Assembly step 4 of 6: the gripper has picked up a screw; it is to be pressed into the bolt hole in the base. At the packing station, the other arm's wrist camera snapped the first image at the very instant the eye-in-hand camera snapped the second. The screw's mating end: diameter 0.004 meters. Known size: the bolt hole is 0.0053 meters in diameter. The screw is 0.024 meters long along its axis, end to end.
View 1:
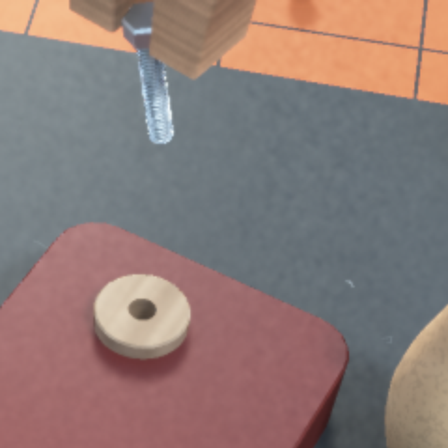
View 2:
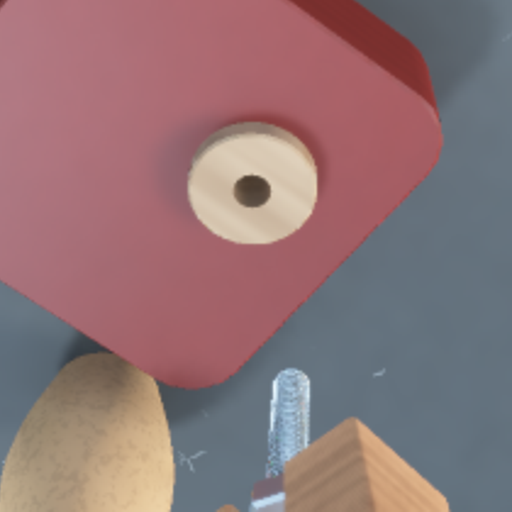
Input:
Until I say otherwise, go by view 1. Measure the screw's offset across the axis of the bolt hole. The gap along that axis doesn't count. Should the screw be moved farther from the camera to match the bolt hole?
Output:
No

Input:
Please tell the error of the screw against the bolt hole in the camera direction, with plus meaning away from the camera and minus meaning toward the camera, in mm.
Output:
+5.6 mm

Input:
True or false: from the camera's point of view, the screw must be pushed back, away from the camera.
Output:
False

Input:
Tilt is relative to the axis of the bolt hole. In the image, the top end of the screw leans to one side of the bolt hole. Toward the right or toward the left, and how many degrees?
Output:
Toward the left, 10°

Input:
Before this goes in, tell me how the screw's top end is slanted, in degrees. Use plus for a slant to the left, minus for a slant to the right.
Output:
+10°

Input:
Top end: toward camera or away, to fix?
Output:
away

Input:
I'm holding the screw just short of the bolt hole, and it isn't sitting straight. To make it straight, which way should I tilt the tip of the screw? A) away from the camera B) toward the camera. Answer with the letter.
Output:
B
